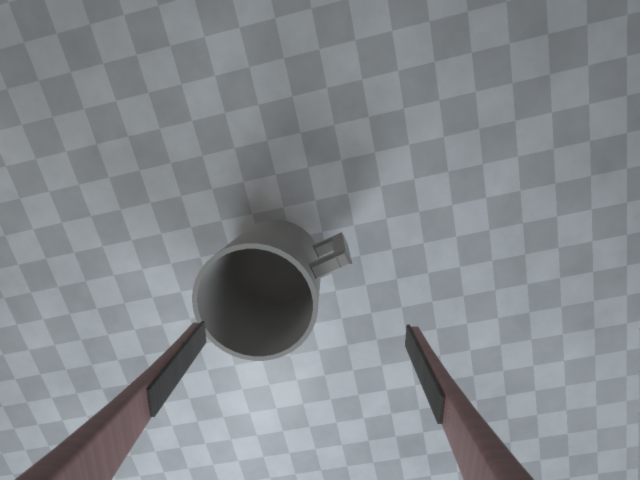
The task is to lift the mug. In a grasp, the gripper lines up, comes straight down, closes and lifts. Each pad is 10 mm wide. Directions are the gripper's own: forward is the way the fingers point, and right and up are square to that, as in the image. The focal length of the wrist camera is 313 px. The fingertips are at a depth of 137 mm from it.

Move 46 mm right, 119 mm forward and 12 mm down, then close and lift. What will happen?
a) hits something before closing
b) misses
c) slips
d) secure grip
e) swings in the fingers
a

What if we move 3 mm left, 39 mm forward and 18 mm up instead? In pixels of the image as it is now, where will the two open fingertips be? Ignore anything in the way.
[225, 264] and [385, 266]

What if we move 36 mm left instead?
[124, 330] and [321, 333]

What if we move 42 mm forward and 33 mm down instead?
[237, 345] and [384, 348]
